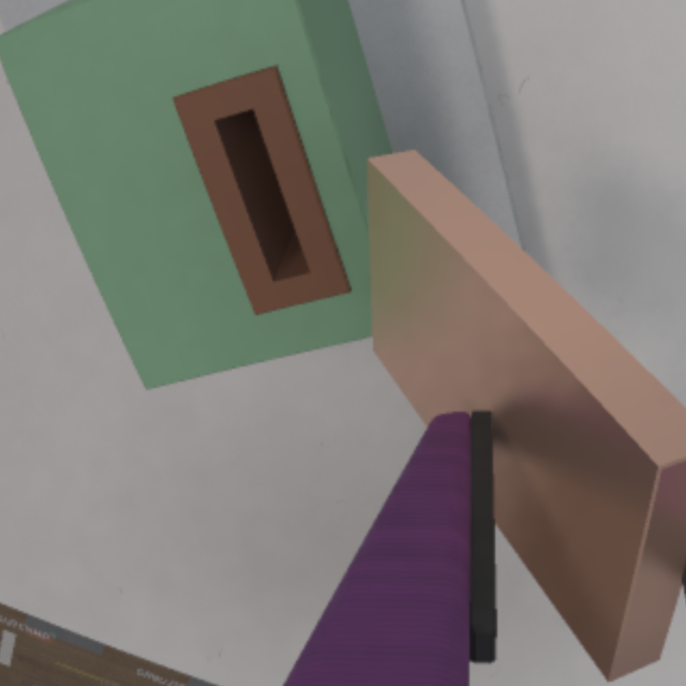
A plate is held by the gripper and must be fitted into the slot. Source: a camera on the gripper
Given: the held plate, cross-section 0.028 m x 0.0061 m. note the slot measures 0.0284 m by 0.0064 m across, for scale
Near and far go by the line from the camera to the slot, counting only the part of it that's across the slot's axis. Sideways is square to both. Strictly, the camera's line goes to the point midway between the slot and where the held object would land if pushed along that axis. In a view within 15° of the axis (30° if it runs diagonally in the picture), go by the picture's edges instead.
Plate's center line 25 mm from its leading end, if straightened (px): (373, 354)
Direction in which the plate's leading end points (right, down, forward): [-0.46, -0.62, 0.63]
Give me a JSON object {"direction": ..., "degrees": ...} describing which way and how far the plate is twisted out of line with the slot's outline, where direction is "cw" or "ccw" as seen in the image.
{"direction": "cw", "degrees": 14}
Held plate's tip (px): (391, 254)
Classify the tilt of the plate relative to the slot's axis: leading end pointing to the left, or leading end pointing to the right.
Left
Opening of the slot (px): (263, 198)
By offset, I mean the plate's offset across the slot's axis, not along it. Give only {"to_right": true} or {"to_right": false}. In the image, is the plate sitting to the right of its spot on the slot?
{"to_right": true}
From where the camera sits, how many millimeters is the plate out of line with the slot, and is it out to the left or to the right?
19.5 mm, to the right
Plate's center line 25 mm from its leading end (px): (481, 360)
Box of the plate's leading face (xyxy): [366, 149, 414, 349]
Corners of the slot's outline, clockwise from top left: (213, 120), (253, 108), (310, 272), (273, 282)
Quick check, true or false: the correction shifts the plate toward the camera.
False
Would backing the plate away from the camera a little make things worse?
No
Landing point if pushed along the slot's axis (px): (405, 182)
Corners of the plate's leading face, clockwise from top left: (366, 157), (413, 149), (414, 338), (372, 349)
